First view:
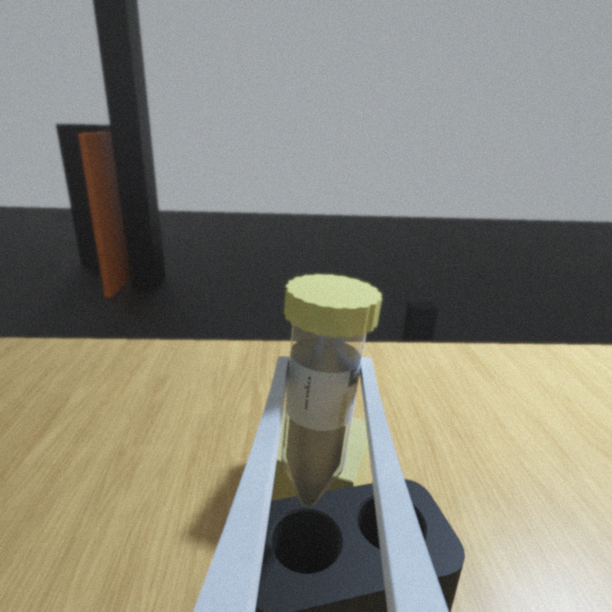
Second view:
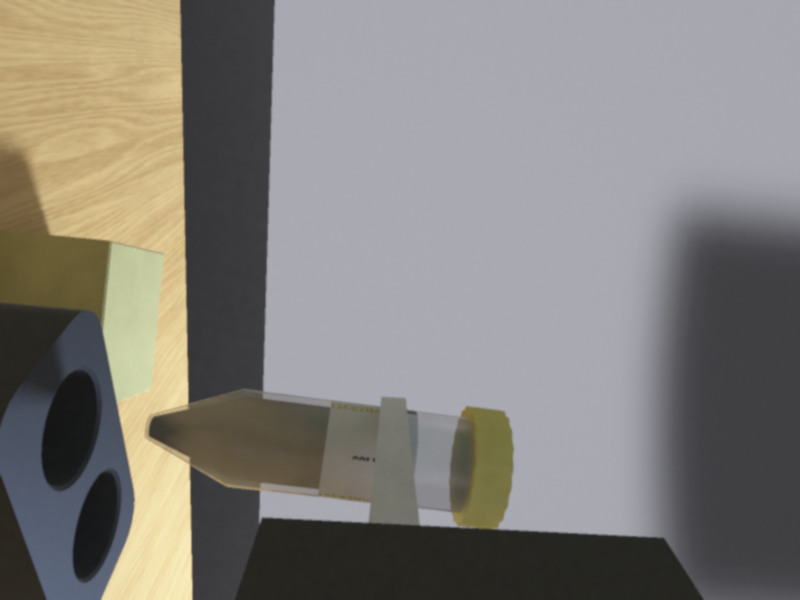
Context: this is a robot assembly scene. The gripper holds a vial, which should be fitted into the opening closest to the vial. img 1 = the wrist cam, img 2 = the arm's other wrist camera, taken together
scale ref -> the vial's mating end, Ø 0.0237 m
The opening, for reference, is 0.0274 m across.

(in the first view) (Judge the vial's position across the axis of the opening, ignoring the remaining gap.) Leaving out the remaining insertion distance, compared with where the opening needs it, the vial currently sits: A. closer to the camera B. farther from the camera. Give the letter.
B

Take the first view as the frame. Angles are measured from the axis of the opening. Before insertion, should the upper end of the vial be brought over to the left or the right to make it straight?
left

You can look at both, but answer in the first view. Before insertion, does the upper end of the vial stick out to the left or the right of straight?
right

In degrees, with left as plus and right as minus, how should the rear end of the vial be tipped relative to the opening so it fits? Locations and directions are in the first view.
+3.3°
